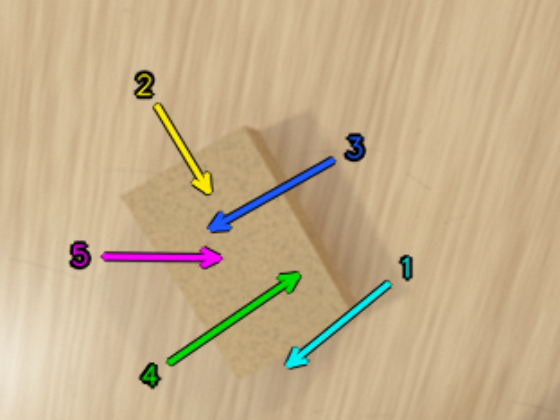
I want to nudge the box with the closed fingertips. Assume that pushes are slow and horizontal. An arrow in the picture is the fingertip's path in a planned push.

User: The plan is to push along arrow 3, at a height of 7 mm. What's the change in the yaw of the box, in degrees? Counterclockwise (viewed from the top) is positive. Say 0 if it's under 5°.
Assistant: 40
